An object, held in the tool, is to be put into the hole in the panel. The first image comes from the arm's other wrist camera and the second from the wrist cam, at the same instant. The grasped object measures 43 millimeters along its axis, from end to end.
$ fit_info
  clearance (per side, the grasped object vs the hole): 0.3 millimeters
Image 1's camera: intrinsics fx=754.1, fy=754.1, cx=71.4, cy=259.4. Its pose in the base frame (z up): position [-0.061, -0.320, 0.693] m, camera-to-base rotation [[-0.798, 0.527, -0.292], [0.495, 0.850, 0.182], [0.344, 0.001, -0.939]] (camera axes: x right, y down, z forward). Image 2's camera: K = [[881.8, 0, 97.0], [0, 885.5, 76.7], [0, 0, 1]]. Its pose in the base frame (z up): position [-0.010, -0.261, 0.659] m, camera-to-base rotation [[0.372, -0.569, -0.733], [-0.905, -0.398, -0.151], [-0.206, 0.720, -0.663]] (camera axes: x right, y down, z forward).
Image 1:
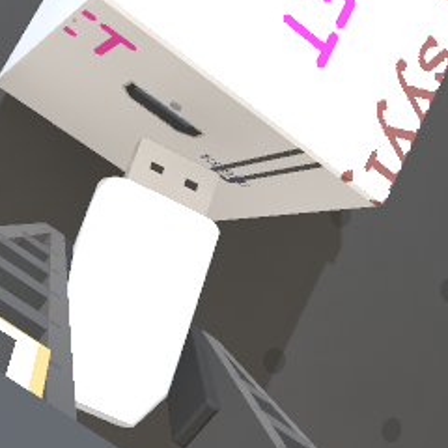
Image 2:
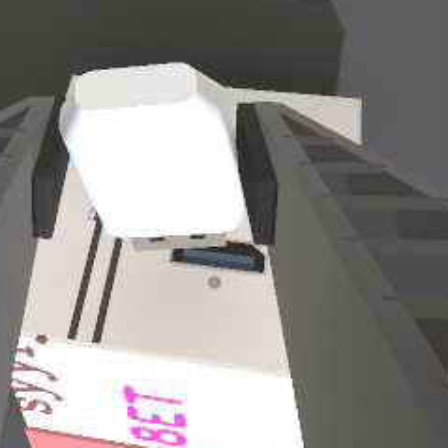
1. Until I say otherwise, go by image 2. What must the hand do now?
Swing the object's rear end 5 degrees to the right and 10 degrees away from the viewer, pivoting on its tip. Turn it 9 degrees clockwise, as seen from its rear end. Shift the object 6 mm to the right. Then push it straight in.
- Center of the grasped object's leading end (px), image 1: (176,159)
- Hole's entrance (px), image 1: (161,111)
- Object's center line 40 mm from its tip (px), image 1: (94,389)
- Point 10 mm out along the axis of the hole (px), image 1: (133,163)
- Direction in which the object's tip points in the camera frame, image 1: [0.34, -0.88, 0.33]
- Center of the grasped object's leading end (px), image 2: (180,235)
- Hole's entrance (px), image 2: (218,253)
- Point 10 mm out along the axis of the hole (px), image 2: (218,217)
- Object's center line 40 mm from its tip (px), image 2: (138,99)
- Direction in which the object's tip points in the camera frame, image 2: [0.20, 0.54, 0.82]
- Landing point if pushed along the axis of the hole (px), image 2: (181,255)
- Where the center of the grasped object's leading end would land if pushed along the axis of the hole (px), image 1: (191,129)
